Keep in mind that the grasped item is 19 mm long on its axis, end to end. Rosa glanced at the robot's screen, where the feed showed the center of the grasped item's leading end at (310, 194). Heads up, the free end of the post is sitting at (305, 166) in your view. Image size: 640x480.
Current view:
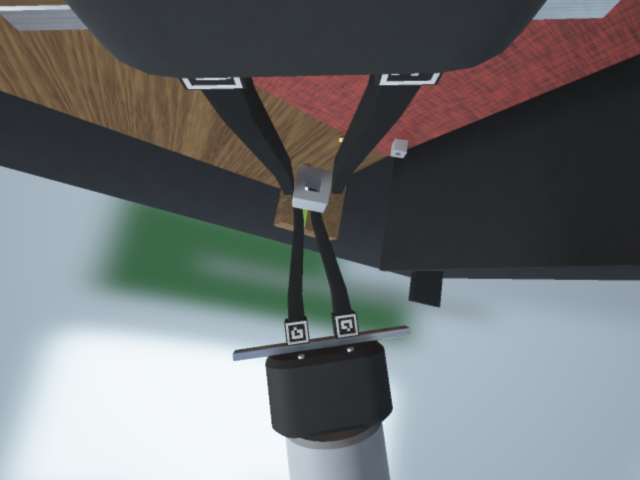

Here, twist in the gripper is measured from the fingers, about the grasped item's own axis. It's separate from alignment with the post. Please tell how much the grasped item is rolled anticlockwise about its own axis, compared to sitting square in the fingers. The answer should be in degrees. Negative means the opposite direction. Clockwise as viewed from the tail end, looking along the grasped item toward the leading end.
-10.9

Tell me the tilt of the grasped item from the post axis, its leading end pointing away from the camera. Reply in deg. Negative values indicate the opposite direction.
0.3

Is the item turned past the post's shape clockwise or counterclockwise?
clockwise

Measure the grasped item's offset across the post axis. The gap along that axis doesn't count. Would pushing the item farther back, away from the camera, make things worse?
No
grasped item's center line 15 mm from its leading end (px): (312, 186)
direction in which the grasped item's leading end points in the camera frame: [-0.08, 0.20, 0.98]
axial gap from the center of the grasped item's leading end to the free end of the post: 0.81 cm
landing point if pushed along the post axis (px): (310, 198)
